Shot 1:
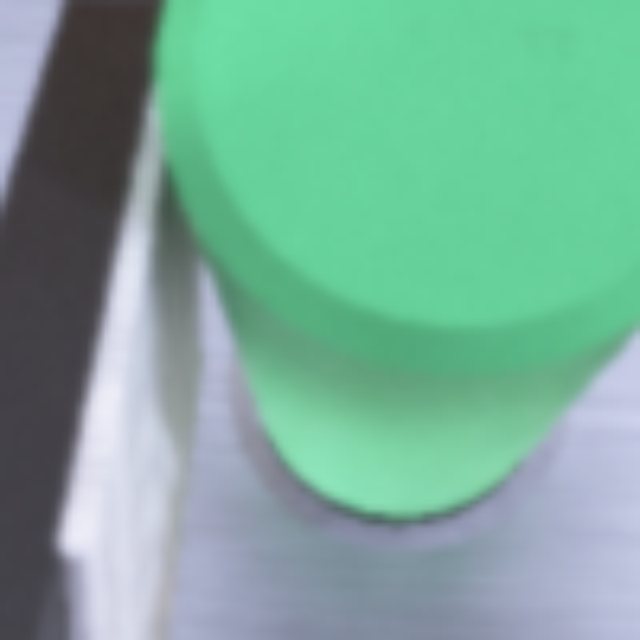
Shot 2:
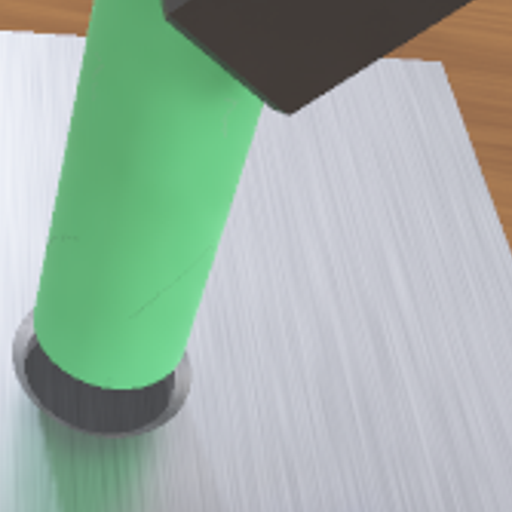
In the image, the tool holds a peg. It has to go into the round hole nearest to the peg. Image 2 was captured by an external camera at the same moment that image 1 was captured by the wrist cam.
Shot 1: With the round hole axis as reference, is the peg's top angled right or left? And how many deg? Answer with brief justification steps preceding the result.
Bottom at [403, 368]
50 mm back along its center line: [426, 252]
If it were straight, that would be at [421, 253]
The difference has a component of 5.1 px right
At about 19.65 px/mm, that's 5.1 / 19.65 = 0.3 mm
Its top leans asin(0.3 / 50) = 0° that way
So: 0 degrees

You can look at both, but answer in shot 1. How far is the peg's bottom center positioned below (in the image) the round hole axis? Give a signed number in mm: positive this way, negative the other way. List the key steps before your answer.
Bottom at [403, 368], round hole at [401, 381]
Gap along the axis ≈ 6.8 mm
Pushed straight in, it lands at [401, 379]
Its miss has a component of 1.9 px up in the image
Scale that way ≈ 13.03 px/mm
Offset = 1.9 / 13.03 = 0.1 mm
So: -0.1
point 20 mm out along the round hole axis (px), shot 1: [407, 347]
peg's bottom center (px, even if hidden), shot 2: [107, 332]
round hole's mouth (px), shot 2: [101, 360]
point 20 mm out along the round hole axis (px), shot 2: [124, 271]
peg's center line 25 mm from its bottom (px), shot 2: [138, 212]
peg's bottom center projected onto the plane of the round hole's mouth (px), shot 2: [100, 360]
